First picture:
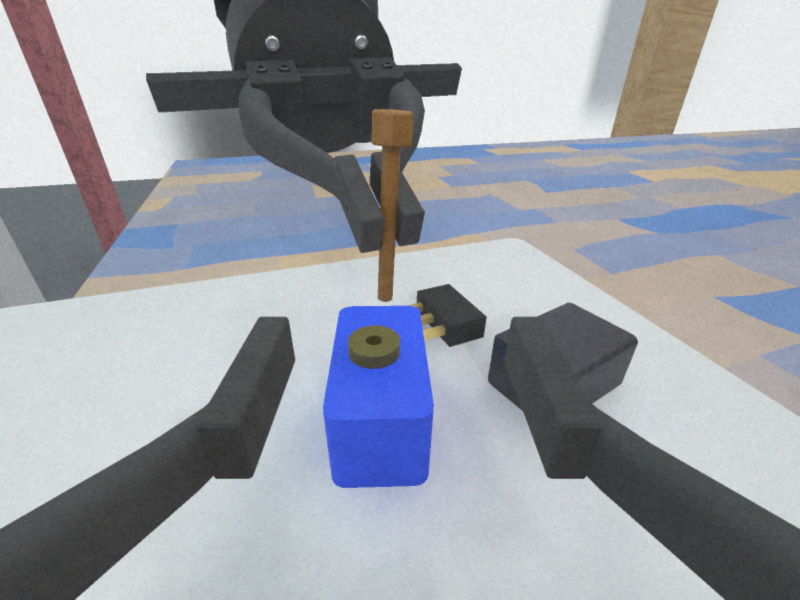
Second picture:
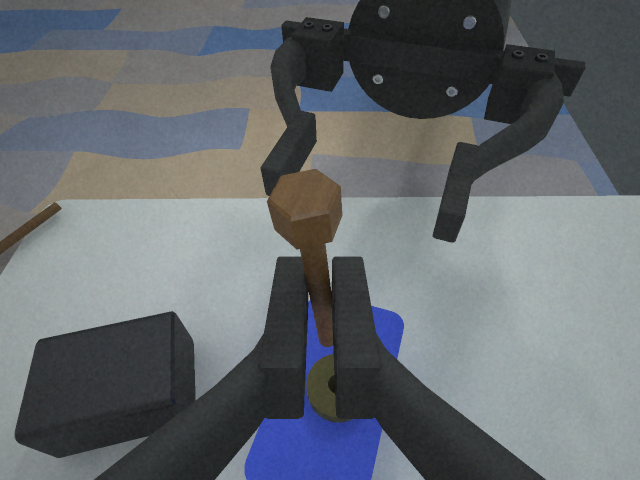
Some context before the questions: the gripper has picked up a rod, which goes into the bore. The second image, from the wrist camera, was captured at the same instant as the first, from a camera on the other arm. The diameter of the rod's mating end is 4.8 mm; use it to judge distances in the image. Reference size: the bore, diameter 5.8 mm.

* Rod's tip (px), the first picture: (385, 298)
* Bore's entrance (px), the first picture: (374, 340)
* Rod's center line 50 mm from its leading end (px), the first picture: (392, 128)
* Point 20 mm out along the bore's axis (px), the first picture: (372, 291)
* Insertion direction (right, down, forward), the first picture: [-0.01, 0.85, 0.52]
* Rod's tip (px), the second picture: (327, 338)
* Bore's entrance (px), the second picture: (337, 383)
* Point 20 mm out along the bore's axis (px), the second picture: (338, 356)
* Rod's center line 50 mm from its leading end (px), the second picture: (306, 208)
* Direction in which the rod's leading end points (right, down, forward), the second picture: [0.09, 0.62, 0.78]
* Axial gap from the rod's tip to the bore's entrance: 20 mm
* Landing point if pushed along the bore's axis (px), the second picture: (328, 367)
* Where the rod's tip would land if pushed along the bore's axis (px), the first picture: (385, 347)
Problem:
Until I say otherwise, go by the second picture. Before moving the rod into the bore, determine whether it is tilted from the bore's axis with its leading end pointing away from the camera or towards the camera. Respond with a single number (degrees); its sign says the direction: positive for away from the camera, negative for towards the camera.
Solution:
1
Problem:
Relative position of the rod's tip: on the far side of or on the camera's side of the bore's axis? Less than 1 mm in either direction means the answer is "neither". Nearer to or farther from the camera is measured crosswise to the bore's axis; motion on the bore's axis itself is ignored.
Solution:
Far side
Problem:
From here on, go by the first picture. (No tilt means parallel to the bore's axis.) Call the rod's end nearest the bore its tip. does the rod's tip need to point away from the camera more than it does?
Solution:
yes
